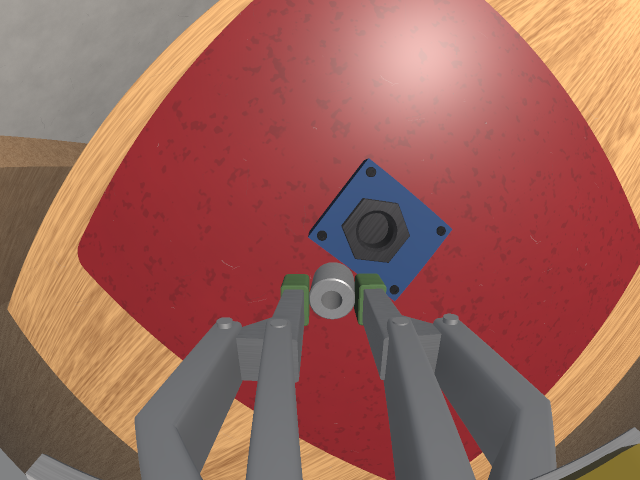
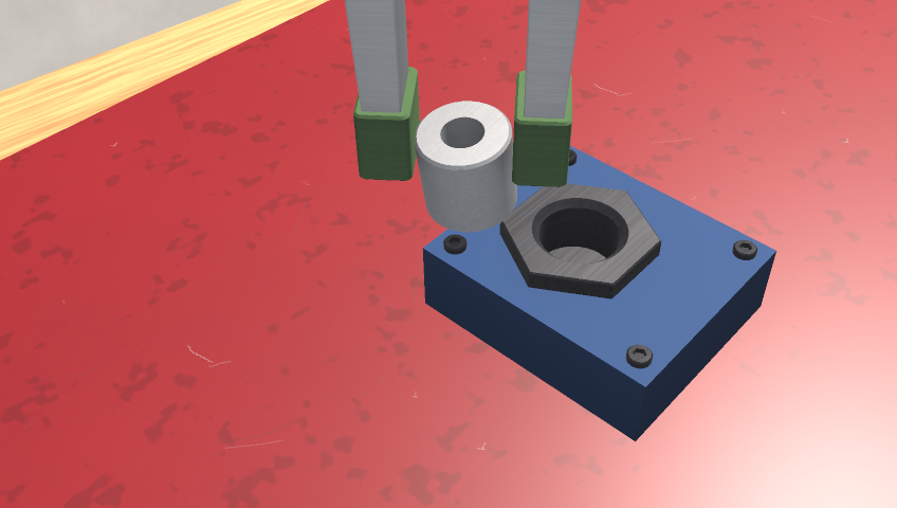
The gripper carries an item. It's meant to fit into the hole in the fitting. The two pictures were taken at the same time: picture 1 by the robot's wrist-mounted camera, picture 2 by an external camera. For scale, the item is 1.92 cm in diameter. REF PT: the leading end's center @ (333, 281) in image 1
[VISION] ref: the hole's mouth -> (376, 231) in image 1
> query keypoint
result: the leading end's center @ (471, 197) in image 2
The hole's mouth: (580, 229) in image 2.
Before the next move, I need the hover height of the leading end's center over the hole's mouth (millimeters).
25.6
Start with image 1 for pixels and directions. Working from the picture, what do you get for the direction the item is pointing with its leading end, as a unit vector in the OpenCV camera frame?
[0.08, -0.29, 0.95]
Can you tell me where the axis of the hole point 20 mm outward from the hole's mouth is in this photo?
(384, 238)
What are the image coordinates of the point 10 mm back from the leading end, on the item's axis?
(332, 291)
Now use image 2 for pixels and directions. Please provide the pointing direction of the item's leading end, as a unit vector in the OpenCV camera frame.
[0.11, 0.64, 0.76]
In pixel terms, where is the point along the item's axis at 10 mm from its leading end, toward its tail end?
(466, 163)
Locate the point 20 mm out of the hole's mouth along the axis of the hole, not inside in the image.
(586, 163)
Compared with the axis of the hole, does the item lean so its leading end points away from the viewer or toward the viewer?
Away
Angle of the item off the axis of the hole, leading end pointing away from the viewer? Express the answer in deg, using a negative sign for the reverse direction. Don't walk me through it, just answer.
6
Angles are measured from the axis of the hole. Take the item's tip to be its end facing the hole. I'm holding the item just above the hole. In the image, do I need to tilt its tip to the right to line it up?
No
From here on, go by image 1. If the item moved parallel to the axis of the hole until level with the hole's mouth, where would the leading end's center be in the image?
(331, 266)
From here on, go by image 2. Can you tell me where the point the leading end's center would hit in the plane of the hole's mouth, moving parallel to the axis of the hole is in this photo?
(471, 283)
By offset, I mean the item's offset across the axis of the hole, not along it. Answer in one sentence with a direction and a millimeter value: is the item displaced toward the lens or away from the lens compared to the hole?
It is displaced 19.6 mm toward the lens.
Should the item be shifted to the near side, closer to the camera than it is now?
No
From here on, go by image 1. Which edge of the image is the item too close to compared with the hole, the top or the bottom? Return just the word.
bottom
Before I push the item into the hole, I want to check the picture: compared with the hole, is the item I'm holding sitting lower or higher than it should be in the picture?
lower
